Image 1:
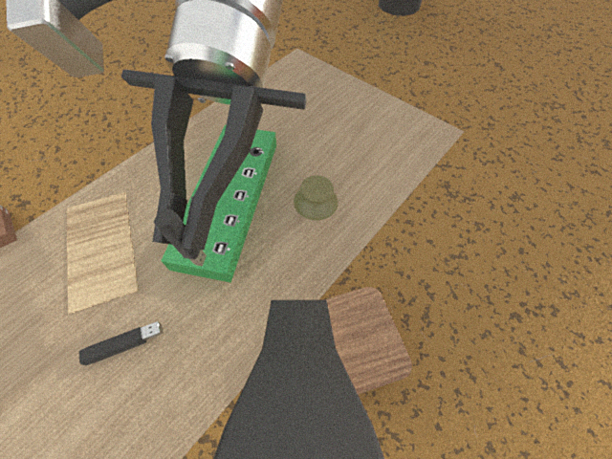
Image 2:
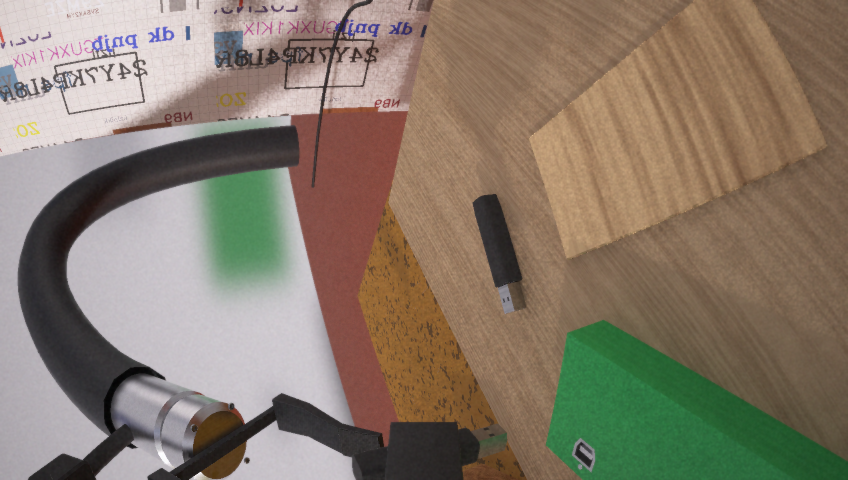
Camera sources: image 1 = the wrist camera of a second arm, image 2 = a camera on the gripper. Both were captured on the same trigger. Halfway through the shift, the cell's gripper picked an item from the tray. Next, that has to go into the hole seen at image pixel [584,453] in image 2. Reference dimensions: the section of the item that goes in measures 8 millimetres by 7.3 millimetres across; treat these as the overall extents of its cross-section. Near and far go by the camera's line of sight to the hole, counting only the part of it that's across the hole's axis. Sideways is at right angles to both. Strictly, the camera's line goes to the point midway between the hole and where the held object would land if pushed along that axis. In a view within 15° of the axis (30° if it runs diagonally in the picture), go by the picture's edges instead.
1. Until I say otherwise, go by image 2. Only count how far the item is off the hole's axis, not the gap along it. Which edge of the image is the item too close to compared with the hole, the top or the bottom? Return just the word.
top

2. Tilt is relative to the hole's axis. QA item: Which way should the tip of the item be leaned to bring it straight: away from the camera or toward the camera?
The tip should be leaned 4° toward the camera.

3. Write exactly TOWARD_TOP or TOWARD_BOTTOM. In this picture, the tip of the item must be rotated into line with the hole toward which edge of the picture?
TOWARD_TOP

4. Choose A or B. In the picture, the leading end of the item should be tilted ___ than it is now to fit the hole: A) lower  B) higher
B

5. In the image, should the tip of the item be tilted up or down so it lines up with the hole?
up

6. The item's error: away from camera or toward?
Away from the camera.
